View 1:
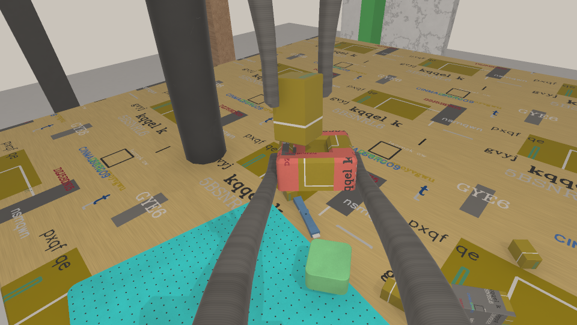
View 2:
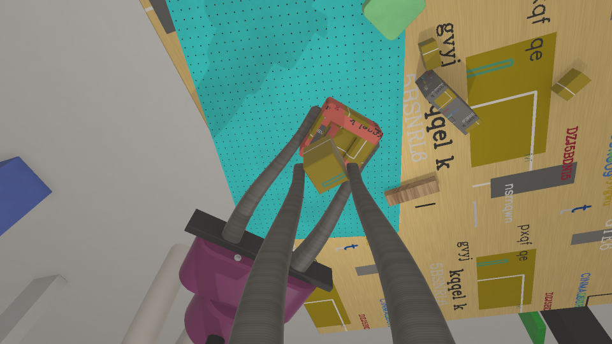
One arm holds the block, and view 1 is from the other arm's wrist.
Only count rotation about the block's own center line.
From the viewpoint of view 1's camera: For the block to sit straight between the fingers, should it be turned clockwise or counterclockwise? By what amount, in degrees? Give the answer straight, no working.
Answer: clockwise, 29°

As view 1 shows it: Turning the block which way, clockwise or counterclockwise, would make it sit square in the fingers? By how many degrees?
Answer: clockwise, 29°

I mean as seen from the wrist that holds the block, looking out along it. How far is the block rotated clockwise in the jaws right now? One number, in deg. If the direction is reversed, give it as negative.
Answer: -29
